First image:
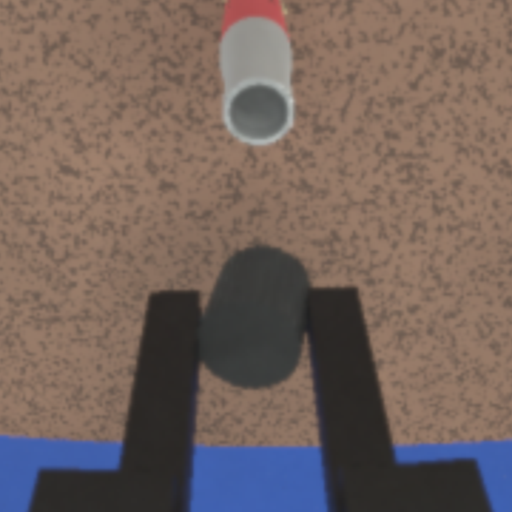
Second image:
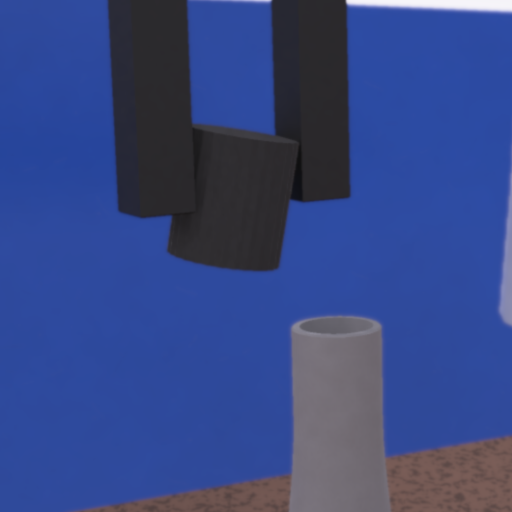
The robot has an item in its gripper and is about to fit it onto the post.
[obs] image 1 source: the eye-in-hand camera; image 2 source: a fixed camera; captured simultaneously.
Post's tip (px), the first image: [258, 112]
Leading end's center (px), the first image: [264, 287]
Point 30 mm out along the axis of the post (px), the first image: [262, 174]
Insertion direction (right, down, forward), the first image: [-0.02, -0.49, 0.87]
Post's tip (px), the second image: [336, 325]
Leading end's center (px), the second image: [223, 258]
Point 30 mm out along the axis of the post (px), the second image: [333, 143]
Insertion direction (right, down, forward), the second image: [0.01, 0.98, 0.18]
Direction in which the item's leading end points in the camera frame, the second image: [-0.17, 0.97, 0.15]
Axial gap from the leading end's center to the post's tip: 6 mm
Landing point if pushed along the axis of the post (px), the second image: [224, 288]
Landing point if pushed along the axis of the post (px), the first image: [264, 273]
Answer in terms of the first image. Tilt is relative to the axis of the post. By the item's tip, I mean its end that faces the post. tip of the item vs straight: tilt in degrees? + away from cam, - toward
+4.7°
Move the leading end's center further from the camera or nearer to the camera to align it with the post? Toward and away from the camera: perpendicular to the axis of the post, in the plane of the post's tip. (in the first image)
Nearer
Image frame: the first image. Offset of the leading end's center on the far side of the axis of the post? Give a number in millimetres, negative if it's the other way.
+39
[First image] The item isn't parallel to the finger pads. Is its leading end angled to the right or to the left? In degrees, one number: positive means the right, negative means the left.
+9.4
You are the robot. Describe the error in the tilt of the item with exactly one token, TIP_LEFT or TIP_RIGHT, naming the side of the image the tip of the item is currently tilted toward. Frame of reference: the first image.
TIP_RIGHT
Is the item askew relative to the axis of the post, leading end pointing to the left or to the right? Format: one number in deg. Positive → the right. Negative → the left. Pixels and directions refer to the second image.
-10.4
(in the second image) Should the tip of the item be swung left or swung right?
It should be swung right.
